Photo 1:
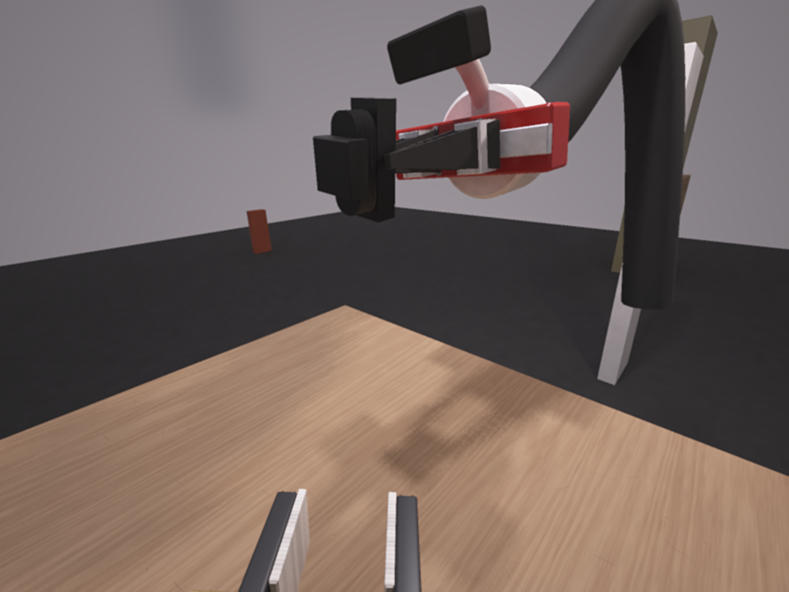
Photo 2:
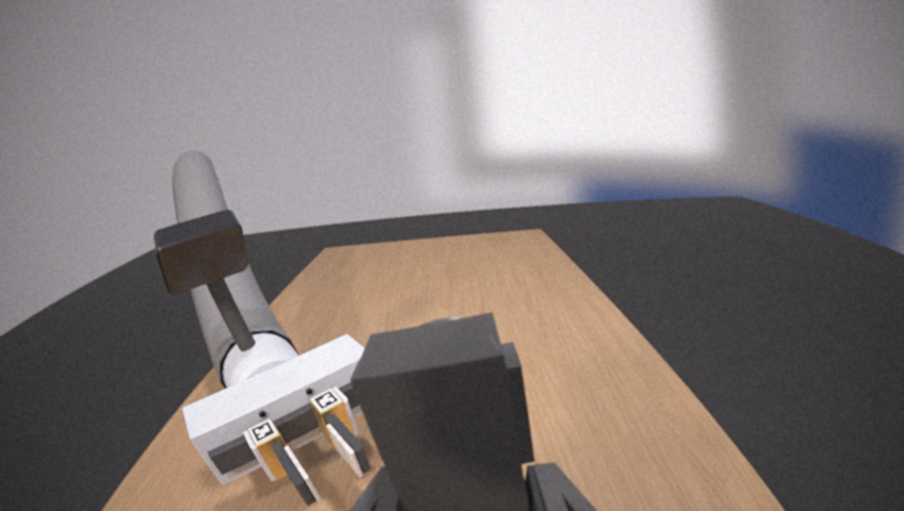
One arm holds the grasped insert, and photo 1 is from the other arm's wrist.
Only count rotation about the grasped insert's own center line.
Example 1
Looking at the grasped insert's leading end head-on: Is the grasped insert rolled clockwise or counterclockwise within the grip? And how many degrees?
11 degrees clockwise
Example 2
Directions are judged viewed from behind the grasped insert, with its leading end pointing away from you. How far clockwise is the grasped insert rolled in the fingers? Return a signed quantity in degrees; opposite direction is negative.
-11
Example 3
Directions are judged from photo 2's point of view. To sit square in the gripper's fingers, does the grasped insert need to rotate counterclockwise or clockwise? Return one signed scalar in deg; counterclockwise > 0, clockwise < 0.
-11
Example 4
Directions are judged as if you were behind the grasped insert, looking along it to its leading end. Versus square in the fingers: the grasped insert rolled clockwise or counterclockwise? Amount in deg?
11 degrees counterclockwise
